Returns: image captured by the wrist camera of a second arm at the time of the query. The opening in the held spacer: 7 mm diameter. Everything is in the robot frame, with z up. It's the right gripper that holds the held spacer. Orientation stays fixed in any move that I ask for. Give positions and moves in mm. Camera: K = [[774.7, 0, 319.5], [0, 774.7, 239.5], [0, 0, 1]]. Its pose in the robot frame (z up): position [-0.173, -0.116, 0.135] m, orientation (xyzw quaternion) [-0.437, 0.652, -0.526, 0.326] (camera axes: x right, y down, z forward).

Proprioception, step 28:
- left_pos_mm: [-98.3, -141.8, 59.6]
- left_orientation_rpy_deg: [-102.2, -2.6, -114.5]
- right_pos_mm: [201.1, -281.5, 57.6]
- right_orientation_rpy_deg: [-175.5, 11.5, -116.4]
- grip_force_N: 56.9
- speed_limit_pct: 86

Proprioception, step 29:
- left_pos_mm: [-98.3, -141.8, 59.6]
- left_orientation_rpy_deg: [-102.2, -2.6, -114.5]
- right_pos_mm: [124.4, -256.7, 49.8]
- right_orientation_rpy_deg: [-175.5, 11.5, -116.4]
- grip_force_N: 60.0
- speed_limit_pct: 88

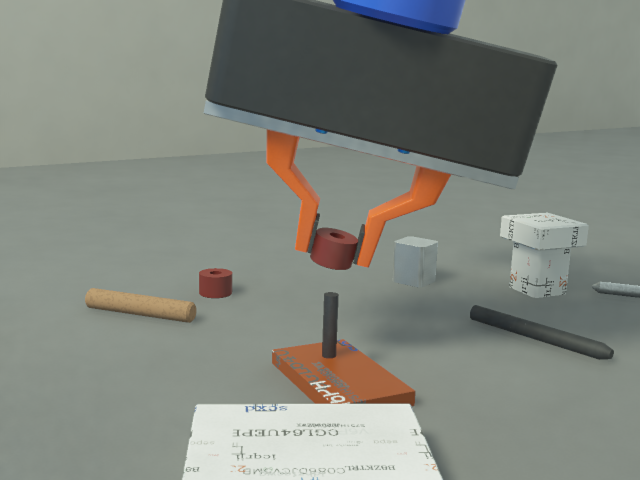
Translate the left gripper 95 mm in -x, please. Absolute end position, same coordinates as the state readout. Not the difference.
[-193.3, -141.8, 59.6]
